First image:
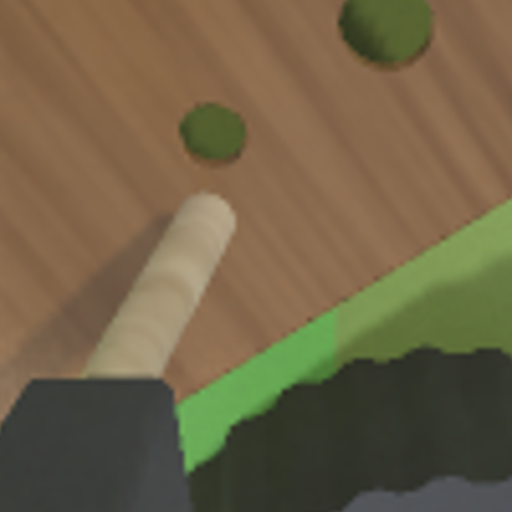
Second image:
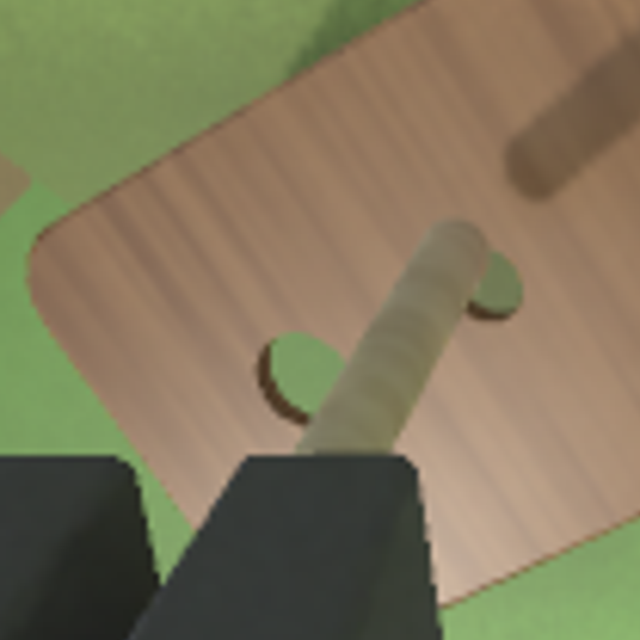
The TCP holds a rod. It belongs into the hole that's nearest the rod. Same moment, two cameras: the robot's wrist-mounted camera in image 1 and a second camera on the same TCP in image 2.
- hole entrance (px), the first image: (212, 136)
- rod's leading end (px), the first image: (207, 220)
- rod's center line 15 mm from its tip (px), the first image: (158, 307)
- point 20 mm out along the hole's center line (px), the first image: (207, 248)
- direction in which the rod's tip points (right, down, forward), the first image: [0.02, -0.50, 0.86]
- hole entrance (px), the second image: (484, 285)
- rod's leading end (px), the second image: (456, 250)
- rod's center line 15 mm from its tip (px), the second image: (397, 354)
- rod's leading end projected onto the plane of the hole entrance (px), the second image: (489, 221)
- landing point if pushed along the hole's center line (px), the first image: (208, 191)
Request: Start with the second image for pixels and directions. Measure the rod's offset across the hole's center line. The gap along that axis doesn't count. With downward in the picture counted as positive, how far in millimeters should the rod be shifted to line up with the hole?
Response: +4 mm
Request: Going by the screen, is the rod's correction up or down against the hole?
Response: The correction is down on the screen.
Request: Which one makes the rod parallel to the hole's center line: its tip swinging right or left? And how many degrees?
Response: right, 10.4 deg
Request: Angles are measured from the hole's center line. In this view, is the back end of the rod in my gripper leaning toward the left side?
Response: No
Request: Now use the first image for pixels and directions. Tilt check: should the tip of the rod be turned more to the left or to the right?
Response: left
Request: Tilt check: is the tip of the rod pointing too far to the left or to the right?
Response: right
